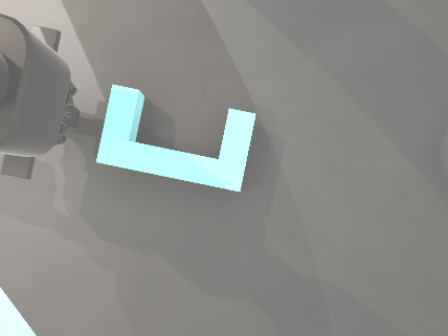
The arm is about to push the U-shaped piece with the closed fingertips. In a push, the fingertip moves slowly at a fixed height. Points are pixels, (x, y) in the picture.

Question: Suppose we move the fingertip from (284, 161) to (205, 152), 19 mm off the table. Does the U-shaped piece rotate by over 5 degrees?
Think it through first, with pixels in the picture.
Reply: In the picture, it goes mostly left.
The center of mass is at (175, 148).
The push's line passes through the center of mass.
Pushing left, through the center of mass, slides it with almost no turn.
Answer: No.
